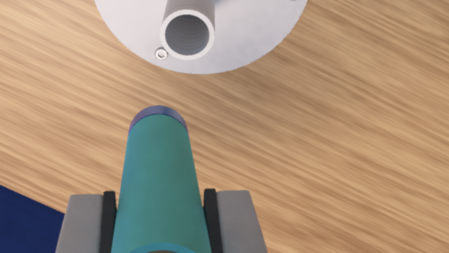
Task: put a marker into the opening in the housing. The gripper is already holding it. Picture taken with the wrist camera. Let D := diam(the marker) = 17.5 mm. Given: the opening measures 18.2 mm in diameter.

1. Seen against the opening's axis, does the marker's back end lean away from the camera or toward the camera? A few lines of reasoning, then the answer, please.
If it were straight, the marker would be seen about 33° from end-on
It's seen about 18° from end-on
Its back end leans 33 - 18 = 15° toward the camera, so its leading end points away from the camera
Final answer: toward
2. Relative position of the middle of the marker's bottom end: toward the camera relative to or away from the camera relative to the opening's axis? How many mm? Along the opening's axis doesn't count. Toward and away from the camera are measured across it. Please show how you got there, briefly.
Leading end at (158, 133), opening at (187, 35)
Gap along the axis ≈ 71.2 mm
Pushed straight in, it lands at (174, 37)
Its miss has a component of 4.3 px away from the camera
Scale that way ≈ 2.26 px/mm
Offset = 4.3 / 2.26 = 1.9 mm
Final answer: away, 1.9 mm
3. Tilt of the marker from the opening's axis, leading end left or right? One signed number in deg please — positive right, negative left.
-4
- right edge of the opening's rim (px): (209, 38)
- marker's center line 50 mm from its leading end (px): (160, 208)
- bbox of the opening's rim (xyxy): [164, 14, 209, 55]
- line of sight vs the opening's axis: 23°
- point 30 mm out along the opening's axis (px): (183, 67)
